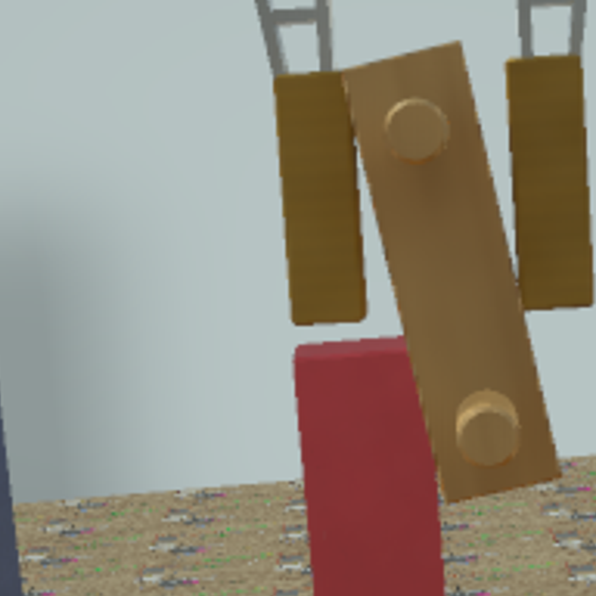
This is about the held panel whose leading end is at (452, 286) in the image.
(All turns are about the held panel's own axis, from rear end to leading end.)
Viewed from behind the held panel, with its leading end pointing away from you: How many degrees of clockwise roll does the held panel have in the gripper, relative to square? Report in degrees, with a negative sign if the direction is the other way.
10
